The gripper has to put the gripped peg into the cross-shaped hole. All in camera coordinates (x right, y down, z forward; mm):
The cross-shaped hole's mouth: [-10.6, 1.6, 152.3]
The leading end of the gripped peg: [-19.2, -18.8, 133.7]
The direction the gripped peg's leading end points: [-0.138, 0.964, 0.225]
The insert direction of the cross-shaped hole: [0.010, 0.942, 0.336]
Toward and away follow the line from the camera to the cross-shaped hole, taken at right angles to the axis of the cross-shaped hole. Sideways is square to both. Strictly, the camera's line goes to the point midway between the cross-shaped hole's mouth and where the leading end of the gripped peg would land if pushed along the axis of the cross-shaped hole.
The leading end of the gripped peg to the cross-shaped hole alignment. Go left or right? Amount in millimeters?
Right, 9.5 mm
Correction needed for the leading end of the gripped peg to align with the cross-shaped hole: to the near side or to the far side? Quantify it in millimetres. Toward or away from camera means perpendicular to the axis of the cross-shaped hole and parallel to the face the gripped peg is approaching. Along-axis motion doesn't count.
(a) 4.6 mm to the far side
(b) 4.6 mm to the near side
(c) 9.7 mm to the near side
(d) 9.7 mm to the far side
d
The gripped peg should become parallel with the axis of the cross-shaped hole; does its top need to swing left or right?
Left
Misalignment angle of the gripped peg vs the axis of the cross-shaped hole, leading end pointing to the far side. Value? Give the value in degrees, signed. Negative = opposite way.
-5
